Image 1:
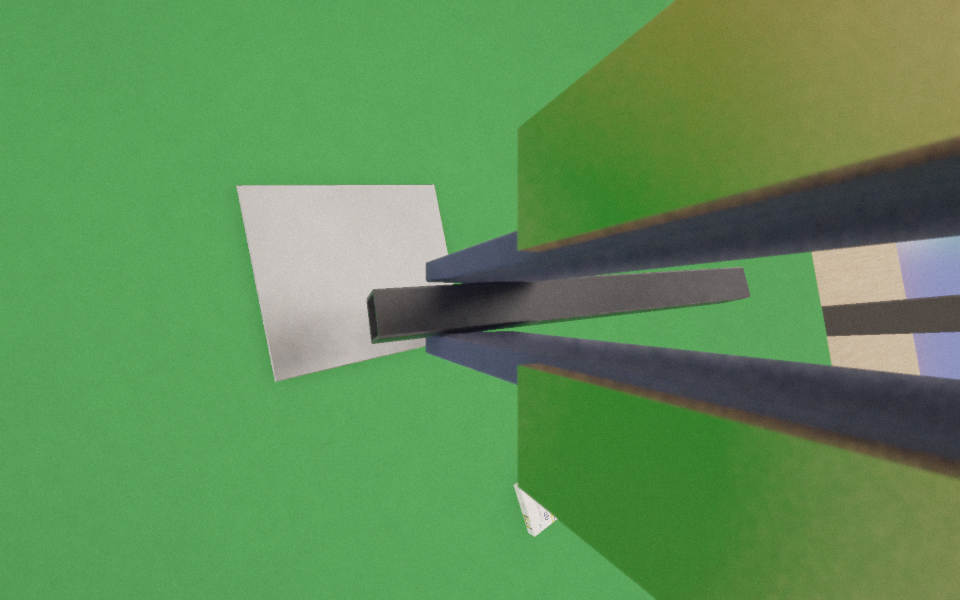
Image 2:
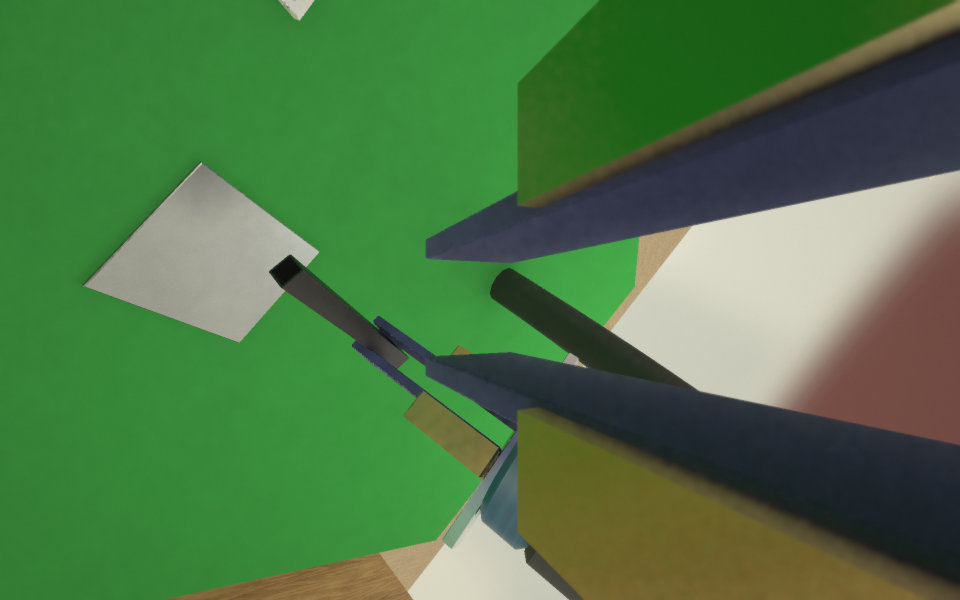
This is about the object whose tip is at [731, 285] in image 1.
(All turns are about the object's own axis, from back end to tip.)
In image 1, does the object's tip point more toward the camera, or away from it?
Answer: Away
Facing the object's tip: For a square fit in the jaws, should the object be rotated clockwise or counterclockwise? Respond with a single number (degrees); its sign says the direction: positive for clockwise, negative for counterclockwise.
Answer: -11
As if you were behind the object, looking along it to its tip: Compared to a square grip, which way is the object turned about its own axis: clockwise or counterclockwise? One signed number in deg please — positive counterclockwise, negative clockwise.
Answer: +11
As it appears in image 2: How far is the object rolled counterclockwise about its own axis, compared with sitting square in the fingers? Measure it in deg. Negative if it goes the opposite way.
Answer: -11
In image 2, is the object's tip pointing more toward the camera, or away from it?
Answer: Toward
